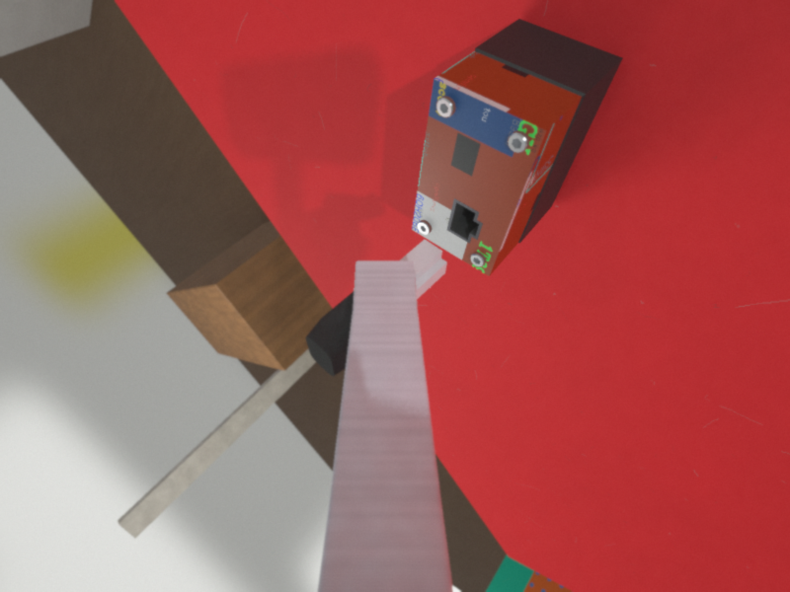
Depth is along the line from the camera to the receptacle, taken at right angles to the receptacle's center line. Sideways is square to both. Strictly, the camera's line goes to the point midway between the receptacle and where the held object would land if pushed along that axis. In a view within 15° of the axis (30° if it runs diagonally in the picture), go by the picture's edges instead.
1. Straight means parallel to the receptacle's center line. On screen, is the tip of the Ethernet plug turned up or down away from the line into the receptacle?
down
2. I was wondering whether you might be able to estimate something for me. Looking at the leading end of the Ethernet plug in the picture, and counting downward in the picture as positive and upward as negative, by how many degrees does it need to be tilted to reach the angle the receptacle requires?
-3°
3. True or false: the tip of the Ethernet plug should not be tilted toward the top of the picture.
False
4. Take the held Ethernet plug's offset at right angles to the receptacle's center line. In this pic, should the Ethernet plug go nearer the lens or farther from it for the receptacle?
Farther
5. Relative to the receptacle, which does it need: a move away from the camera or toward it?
away
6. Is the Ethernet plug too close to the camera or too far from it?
Too close
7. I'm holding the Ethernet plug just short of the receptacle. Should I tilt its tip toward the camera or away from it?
Away from the camera.
